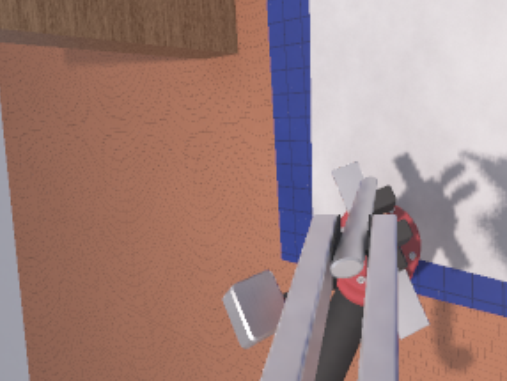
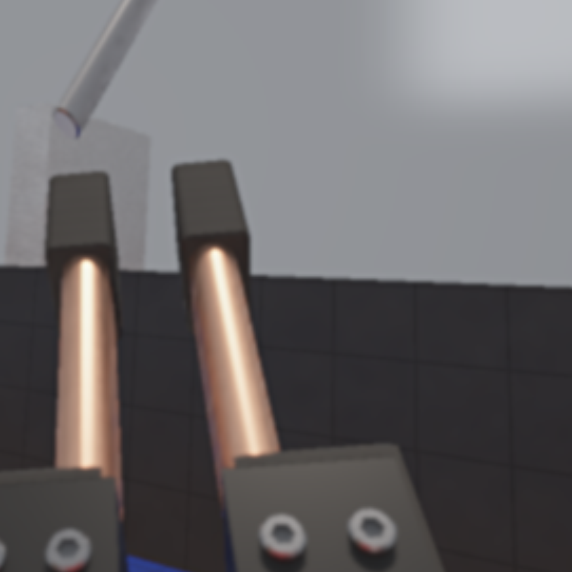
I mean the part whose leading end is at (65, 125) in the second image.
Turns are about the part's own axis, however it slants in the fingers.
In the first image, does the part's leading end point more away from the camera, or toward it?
away
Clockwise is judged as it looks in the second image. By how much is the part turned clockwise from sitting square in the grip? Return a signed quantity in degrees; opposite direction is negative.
15
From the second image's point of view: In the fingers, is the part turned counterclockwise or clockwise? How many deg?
clockwise, 15 degrees
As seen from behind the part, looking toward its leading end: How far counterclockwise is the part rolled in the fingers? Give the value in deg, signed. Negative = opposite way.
15
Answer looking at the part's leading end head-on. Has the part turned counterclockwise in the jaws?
no
